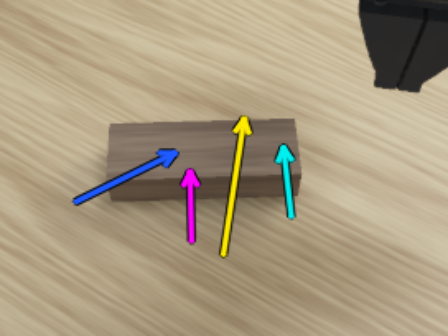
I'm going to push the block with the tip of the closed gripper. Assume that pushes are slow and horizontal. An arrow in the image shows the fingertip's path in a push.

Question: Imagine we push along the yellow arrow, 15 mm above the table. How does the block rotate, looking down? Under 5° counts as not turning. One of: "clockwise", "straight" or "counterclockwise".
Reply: counterclockwise
